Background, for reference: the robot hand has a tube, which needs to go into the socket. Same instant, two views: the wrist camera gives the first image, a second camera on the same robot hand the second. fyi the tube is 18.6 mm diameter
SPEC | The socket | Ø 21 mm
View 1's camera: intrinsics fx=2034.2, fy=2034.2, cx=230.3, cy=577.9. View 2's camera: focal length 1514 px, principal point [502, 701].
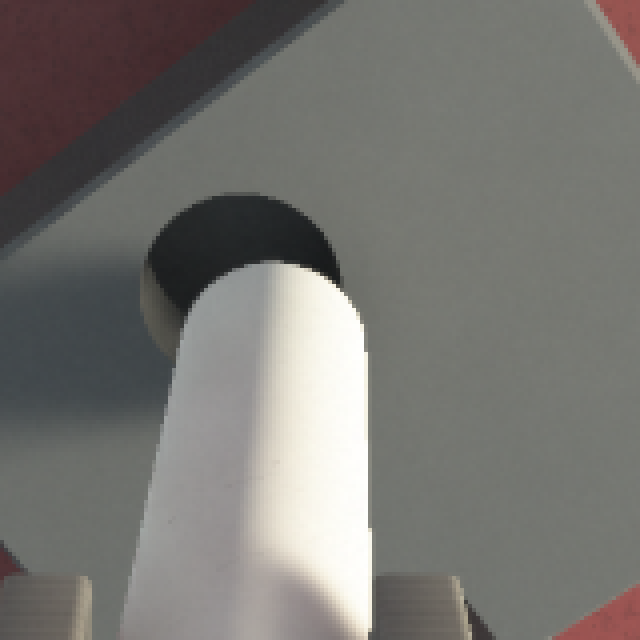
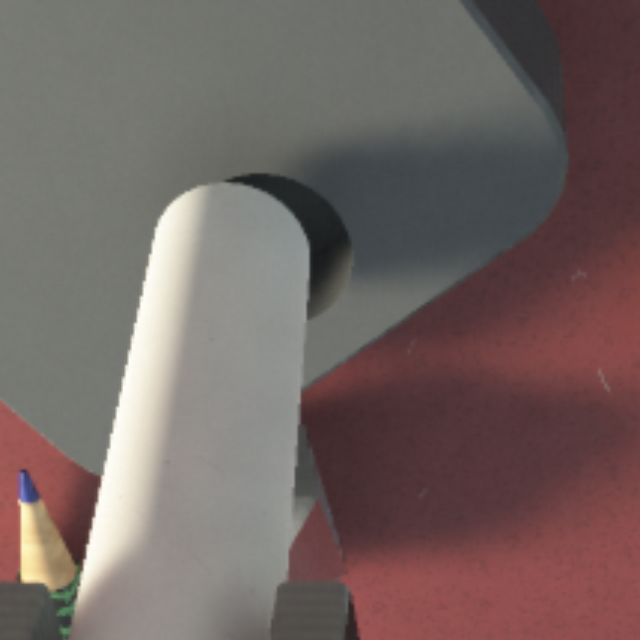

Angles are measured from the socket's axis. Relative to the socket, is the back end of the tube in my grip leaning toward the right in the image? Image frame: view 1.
No
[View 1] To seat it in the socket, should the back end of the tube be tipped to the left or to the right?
right
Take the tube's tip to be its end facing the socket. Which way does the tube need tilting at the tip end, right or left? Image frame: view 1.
Left
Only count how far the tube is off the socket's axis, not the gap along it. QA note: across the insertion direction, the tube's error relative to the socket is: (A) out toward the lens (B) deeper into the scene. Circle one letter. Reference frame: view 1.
B
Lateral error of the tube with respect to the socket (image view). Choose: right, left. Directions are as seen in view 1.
Right
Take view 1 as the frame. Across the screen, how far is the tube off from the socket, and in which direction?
3.1 mm to the right
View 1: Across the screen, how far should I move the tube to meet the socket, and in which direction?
3.1 mm to the left
